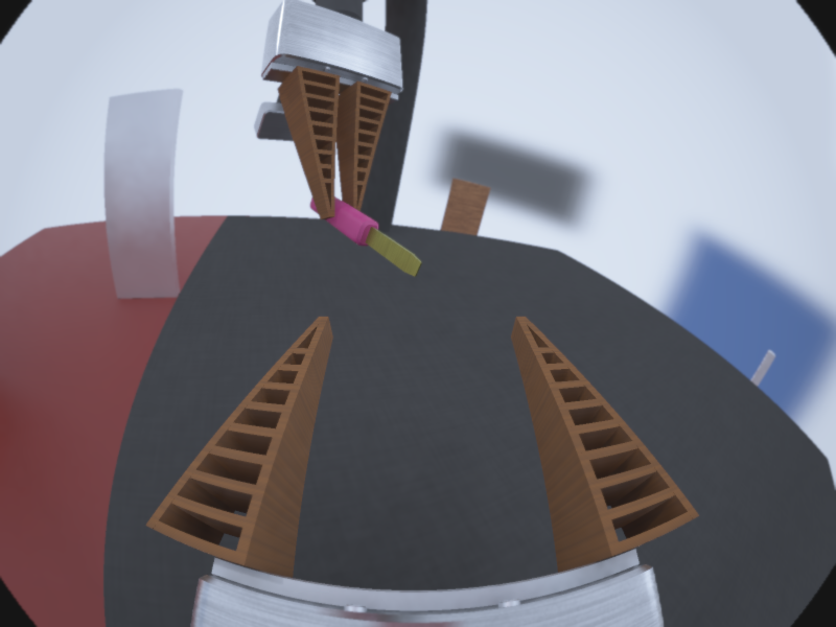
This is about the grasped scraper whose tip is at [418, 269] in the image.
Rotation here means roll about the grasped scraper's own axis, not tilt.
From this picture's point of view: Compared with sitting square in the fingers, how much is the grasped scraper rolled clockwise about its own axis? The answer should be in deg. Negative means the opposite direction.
8
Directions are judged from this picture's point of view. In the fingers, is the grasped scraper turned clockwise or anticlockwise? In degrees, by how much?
clockwise, 8 deg
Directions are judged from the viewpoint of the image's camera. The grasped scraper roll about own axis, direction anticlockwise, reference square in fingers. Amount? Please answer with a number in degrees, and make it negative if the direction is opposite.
-8
